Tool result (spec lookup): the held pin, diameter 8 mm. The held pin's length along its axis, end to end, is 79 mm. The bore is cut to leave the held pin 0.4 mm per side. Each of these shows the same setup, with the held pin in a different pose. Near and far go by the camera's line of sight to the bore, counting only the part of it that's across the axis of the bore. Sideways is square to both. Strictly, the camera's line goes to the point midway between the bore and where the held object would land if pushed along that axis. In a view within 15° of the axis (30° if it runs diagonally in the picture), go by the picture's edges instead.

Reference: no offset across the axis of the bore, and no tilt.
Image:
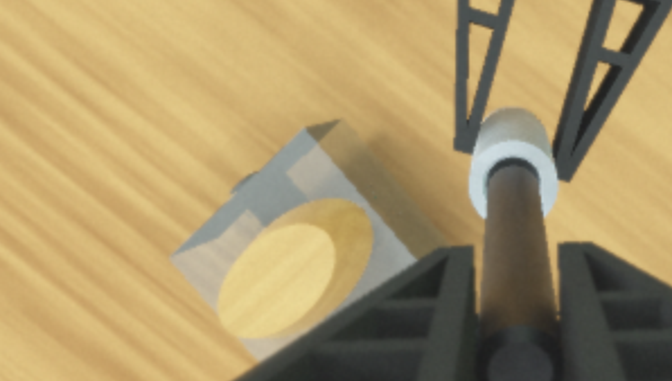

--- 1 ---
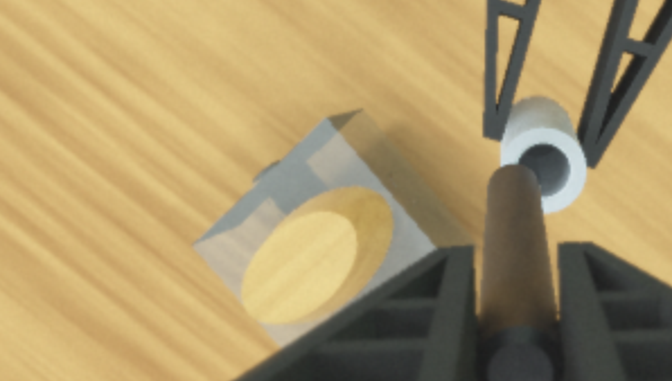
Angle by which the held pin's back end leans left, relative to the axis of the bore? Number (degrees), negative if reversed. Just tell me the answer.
0.0
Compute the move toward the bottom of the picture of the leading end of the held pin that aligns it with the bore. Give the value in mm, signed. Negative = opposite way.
0
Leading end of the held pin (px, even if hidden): [513, 188]
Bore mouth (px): [543, 171]
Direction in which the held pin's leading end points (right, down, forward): [-0.04, -0.33, 0.94]

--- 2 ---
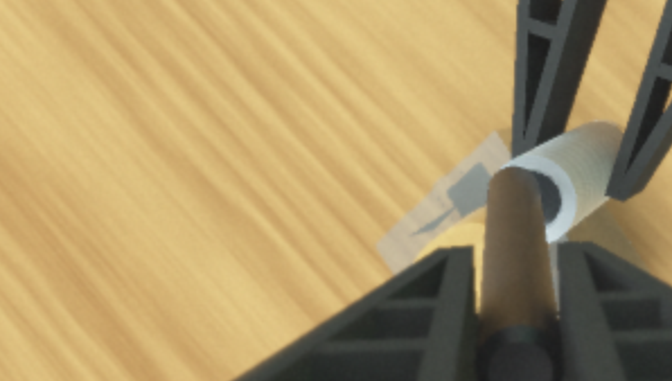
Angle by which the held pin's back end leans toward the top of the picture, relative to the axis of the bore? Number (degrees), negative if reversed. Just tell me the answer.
-10.6
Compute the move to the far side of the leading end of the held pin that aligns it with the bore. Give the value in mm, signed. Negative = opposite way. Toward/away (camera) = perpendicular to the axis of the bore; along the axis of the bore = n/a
-1
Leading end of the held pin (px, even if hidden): [513, 190]
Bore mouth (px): [532, 200]
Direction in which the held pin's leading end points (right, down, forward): [-0.04, -0.32, 0.95]
